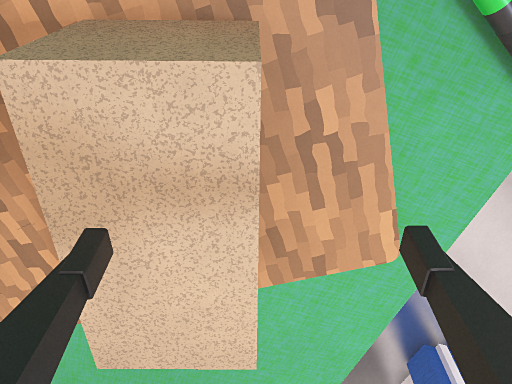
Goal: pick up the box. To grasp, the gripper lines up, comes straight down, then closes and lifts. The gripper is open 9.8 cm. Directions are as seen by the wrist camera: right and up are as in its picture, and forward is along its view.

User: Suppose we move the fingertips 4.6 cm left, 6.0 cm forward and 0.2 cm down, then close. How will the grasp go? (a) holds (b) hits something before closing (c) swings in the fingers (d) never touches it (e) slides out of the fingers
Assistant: a

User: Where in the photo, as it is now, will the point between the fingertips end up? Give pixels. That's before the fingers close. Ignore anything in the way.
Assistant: (163, 229)

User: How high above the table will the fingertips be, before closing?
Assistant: 6.6 cm

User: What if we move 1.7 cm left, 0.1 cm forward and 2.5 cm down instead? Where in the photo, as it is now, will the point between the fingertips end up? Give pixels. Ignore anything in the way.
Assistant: (206, 313)

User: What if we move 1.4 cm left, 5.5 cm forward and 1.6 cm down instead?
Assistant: (227, 259)

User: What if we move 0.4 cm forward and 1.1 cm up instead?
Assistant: (256, 207)

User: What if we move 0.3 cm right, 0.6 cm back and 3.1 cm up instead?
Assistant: (266, 147)
